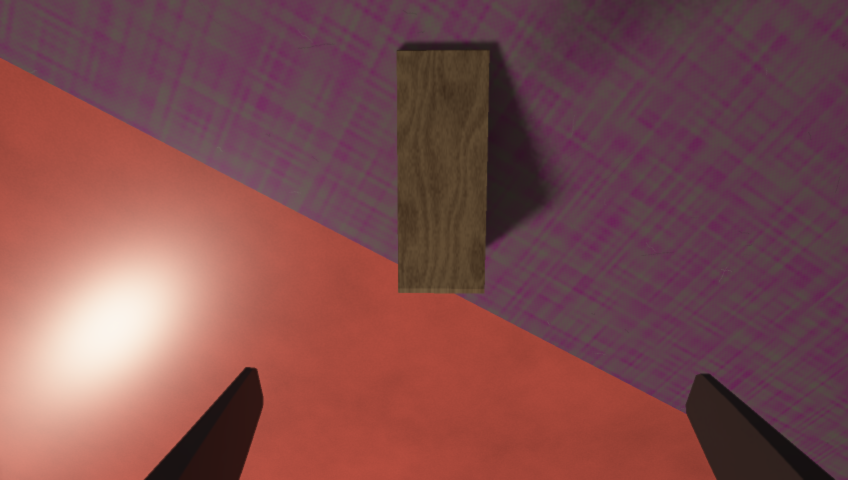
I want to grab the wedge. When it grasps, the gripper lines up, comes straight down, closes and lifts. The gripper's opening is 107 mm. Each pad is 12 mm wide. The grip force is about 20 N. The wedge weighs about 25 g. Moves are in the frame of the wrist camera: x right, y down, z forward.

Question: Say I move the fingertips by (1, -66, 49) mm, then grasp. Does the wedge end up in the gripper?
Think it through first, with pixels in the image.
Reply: Open fingertips: (312, 157) and (614, 158)
Their height above the table: 11 mm
Way in: clear.
The fingers overlap it by 6 mm from their tips.
Width at the pads: 31 mm
Once gripped, the pads press on it about 5° from head-on.
Weight: about 25 g
Center of mass: (441, 198), 16 mm horizontally from the middle of where it's gripped
The pads can hold that.
Answer: Yes

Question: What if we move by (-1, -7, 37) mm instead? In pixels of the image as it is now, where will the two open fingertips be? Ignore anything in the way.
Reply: (296, 327) and (621, 331)

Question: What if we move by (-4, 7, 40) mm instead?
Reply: (289, 368) and (609, 373)
